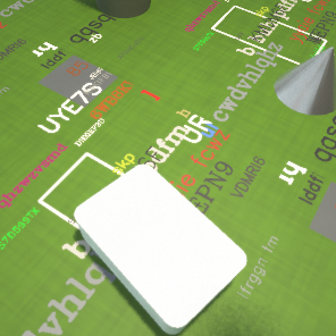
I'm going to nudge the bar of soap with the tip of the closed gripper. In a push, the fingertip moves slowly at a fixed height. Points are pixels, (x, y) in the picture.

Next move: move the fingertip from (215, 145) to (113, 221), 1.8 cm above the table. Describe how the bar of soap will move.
It slides, and turns counterclockwise by about 40° (seen from above).
